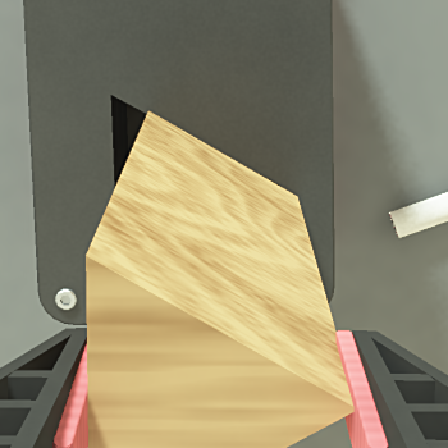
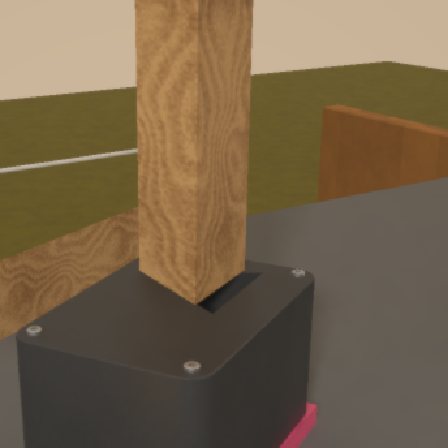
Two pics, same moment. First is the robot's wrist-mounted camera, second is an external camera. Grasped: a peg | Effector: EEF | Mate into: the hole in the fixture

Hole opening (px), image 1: (170, 188)
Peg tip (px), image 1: (198, 195)
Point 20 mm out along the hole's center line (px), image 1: (165, 212)
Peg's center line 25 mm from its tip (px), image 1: (195, 227)
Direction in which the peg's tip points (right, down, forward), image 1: [0.01, -0.16, 0.99]
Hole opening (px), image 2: (206, 285)
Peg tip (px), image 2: (193, 280)
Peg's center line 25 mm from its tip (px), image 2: (193, 199)
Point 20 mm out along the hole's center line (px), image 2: (207, 220)
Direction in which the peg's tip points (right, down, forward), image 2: [0.01, 0.92, 0.40]
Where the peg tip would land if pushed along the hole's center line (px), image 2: (193, 281)
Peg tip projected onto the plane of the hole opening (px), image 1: (198, 195)
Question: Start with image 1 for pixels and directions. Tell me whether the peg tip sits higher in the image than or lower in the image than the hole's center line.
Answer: Lower
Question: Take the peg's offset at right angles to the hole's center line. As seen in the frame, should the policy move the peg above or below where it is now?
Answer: Above
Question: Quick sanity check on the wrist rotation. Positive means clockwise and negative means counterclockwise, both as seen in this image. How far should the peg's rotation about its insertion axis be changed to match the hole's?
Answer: -1.8°
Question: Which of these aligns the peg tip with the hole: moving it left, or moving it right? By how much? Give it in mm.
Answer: 5.3 mm left
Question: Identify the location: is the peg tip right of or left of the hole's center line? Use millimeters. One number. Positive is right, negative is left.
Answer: 5.3
